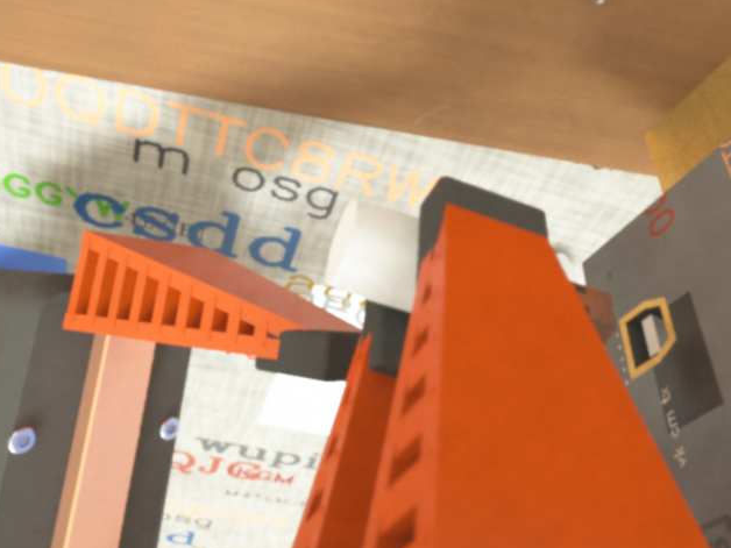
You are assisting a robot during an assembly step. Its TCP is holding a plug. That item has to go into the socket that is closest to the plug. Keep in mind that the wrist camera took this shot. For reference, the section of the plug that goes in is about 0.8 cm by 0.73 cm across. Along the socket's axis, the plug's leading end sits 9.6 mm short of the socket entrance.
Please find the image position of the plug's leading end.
[601, 322]
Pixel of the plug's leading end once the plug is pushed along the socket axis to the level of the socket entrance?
[649, 342]
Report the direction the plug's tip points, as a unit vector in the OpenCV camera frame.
[0.90, 0.34, 0.28]
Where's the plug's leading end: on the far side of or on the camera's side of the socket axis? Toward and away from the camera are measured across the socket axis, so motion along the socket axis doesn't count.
Camera's side
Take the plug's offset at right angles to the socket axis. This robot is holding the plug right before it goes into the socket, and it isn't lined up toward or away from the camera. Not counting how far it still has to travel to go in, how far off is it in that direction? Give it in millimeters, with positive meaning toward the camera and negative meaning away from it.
+1.0 mm
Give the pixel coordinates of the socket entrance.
[647, 333]
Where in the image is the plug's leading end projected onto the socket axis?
[599, 314]
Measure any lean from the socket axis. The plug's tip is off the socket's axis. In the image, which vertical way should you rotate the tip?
Down
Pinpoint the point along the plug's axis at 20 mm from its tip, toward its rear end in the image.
[482, 285]
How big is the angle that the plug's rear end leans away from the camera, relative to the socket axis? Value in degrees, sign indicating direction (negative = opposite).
+4.5
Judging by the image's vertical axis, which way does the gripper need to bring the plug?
Up
